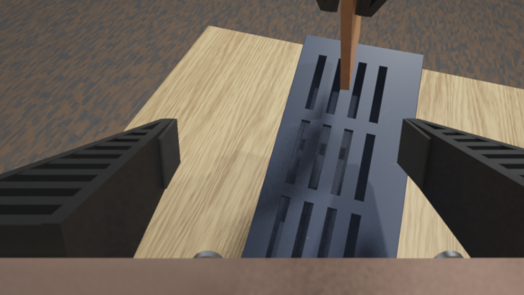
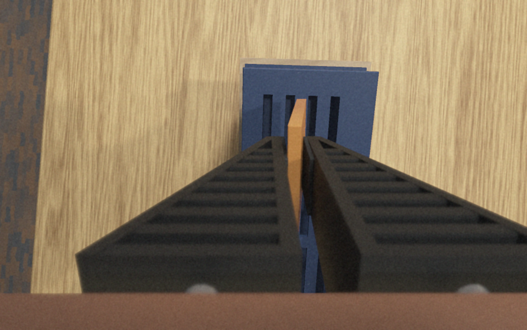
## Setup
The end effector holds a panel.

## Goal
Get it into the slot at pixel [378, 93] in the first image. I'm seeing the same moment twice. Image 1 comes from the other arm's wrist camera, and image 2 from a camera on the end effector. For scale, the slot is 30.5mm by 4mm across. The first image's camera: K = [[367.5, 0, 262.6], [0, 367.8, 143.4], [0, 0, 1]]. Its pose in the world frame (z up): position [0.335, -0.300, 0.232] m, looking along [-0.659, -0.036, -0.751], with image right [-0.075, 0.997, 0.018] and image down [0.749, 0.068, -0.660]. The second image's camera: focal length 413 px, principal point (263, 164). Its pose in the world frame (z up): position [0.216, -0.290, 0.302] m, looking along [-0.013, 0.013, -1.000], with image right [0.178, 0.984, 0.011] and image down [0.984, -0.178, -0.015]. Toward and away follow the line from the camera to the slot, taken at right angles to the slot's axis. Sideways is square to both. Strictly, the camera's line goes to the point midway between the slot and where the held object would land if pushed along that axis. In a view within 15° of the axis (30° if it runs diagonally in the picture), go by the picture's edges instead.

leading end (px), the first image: (350, 60)
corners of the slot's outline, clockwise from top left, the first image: (379, 65), (387, 67), (377, 123), (368, 121)
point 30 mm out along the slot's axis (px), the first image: (395, 52)
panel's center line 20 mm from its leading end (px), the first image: (351, 25)
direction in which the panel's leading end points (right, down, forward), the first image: [0.18, 0.44, 0.88]
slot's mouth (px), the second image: (332, 131)
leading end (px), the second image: (300, 137)
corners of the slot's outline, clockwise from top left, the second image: (330, 96), (340, 96), (334, 165), (325, 164)
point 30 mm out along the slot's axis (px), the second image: (345, 150)
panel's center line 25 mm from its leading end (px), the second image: (297, 153)
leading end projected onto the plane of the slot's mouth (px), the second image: (296, 127)
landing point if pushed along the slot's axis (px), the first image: (344, 84)

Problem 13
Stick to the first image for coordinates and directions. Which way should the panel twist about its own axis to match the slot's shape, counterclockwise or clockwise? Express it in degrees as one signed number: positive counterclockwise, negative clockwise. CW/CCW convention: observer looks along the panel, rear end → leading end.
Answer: -1.7

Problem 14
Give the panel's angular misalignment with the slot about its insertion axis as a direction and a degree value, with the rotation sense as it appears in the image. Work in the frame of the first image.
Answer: anticlockwise 1.7 deg

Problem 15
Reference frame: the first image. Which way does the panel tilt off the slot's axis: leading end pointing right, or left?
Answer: right

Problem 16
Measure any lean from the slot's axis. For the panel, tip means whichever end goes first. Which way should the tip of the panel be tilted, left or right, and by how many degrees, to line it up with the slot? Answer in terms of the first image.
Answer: Left, 7.1 degrees
